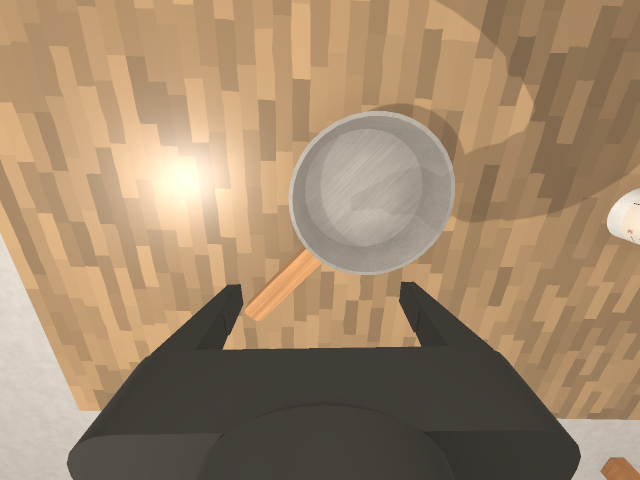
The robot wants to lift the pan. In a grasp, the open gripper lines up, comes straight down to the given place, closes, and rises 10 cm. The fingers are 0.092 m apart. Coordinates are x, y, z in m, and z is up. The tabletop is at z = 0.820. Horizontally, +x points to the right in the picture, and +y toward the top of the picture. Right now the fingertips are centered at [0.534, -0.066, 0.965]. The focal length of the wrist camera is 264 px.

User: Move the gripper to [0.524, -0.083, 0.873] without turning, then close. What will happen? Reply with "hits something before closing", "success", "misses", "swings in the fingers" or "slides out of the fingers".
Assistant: misses

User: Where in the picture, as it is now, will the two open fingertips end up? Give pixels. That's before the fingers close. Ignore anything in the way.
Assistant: [260, 254] and [359, 252]

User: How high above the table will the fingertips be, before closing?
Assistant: 0.053 m
